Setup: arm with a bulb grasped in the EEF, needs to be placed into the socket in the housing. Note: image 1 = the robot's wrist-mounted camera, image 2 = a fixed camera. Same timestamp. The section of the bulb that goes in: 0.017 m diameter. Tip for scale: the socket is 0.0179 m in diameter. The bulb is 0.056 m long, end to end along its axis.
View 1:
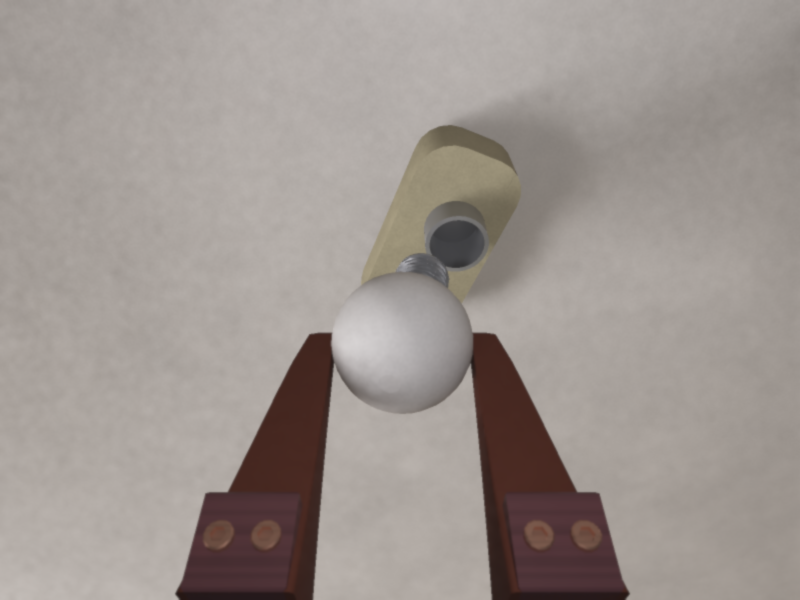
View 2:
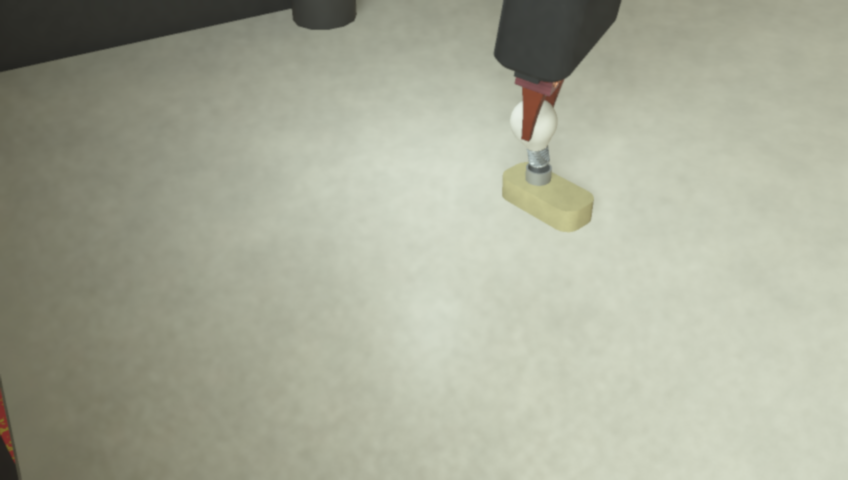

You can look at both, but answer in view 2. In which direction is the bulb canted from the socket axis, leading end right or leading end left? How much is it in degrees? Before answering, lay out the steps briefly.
Leading end at (539, 161)
30 mm back along its center line: (535, 130)
If it were straight, that would be at (541, 127)
The difference has a component of 6.7 px left
At about 1.33 px/mm, that's 6.7 / 1.33 = 5.0 mm
Its back end leans asin(5.0 / 30) = 10° that way, so its leading end points right
So: right, 10 degrees
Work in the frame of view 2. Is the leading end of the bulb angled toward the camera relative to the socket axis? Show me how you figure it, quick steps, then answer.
If it were straight, the bulb would be seen about 59° from end-on
It's seen about 52° from end-on
Its back end leans 59 - 52 = 7° toward the camera, so its leading end points away from the camera
So: no
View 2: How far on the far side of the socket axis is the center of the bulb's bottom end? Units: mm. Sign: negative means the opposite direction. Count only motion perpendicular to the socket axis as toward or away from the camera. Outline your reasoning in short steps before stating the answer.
View 2: leading end at (539, 161), socket at (539, 167)
View 1: leading end at (422, 276), socket at (456, 244)
Let g be the gap along the axis, d the offset away from view 2's camera, and s the offset to the right in view 2
s ≈ 0.0 mm
In view 2 it looks 4.5 mm out along the axis: 0.85 g + 0.53 d = 4.5
In view 1 it looks -12.0 mm across the axis (right is positive): 0.99 d + 0.14 s = -12.0
Solving: g = 12.9 mm, d = -12.1 mm
So: -12.1
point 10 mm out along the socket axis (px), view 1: (459, 260)
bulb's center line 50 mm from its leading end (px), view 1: (394, 369)
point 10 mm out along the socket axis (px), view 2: (539, 156)
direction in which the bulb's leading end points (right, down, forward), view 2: [0.20, 0.72, 0.66]
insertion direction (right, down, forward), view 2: [0.02, 0.80, 0.60]
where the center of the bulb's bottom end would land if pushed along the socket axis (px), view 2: (538, 175)
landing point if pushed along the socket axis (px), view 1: (421, 255)
